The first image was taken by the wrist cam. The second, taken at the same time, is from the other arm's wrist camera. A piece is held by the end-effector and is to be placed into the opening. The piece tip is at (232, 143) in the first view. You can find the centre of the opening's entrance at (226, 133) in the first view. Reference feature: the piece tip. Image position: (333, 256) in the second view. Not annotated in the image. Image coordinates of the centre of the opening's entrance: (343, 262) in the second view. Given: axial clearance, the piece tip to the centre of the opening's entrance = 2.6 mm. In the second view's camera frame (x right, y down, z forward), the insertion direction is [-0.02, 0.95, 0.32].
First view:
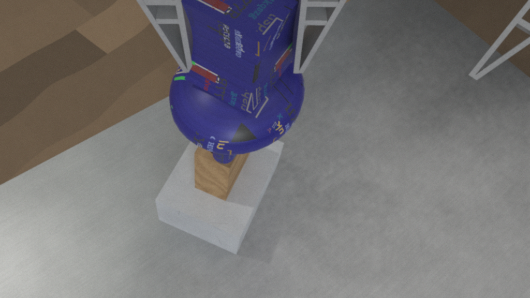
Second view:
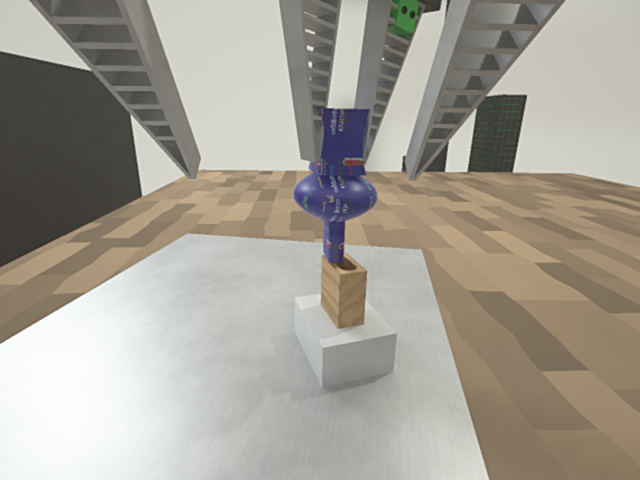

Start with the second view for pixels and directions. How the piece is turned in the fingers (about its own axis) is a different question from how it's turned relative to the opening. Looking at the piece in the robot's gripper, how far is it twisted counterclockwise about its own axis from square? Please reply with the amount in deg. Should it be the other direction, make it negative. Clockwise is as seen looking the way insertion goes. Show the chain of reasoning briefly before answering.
Across its tip, its midline runs from (325, 257) to (340, 256)
Square in the fingers, that would run from (327, 258) to (338, 254)
So it's rolled about 30° clockwise
=> -30
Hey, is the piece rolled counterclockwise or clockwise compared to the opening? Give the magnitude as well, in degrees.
clockwise, 7°
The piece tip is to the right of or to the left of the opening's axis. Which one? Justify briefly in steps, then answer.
Tip at (333, 256), opening at (343, 262)
Gap along the axis ≈ 2.6 mm
Pushed straight in, it lands at (332, 260)
Its miss has a component of 10.4 px left
Scale that way ≈ 1.57 px/mm
Offset = 10.4 / 1.57 = 6.6 mm
=> left
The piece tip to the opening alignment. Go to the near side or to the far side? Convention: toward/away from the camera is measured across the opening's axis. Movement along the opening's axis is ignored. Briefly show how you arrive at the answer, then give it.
The second view: tip at (333, 256), opening at (343, 262)
The first view: tip at (232, 143), opening at (226, 133)
Let g be the gap along the axis, d the offset away from the second view's camera, and s the offset to the right in the second view
s ≈ -6.6 mm
In the second view it looks 3.5 mm out along the axis: 0.92 g + 0.38 d + 0.01 s = 3.5
In the first view it looks -4.3 mm out along the axis: 0.53 g - 0.63 d + 0.57 s = -4.3
Solving: g = 2.6 mm, d = 3.1 mm
=> near side
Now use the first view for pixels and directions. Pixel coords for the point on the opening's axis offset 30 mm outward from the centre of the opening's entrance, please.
(230, 96)
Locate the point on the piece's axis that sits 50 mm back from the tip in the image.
(240, 74)
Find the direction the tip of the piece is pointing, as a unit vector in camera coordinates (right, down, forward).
[-0.13, 0.50, 0.86]
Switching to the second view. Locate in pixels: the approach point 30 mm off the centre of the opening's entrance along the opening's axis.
(345, 216)
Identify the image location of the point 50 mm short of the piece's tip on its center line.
(335, 178)
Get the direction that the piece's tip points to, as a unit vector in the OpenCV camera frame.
[-0.02, 0.95, 0.32]
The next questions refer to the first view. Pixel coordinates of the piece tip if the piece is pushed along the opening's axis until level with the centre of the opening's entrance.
(231, 146)
